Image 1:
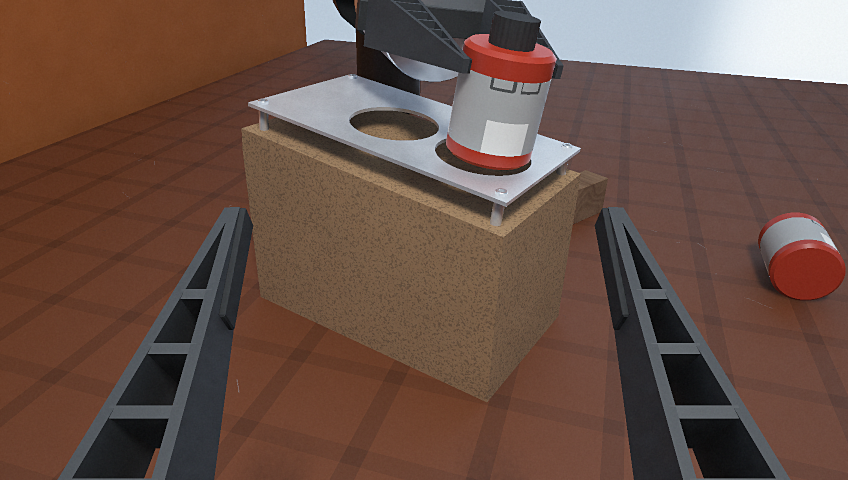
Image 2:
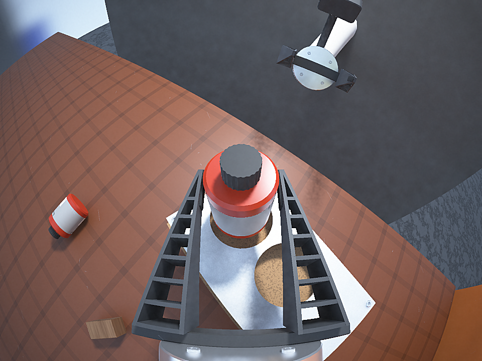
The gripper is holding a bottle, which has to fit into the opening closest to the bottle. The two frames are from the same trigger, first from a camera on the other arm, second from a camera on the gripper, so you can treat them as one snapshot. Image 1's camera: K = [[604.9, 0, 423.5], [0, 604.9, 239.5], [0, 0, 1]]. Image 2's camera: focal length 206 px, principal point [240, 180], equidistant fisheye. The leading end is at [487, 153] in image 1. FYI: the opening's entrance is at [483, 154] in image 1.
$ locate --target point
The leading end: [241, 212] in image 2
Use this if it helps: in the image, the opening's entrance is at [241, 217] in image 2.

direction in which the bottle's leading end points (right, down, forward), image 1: [-0.15, 0.85, 0.50]
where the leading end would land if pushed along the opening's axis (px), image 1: [486, 157]
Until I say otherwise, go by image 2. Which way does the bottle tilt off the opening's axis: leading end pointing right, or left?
right
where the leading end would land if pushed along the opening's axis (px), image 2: [240, 213]
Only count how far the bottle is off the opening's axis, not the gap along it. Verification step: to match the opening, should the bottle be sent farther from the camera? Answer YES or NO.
NO
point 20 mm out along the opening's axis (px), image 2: [243, 206]
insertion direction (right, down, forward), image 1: [-0.11, 0.85, 0.52]
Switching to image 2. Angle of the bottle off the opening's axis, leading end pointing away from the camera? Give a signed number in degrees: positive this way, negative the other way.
0.4
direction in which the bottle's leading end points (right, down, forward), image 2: [0.00, 0.54, 0.84]
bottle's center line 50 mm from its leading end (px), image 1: [510, 46]
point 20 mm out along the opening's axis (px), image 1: [490, 114]
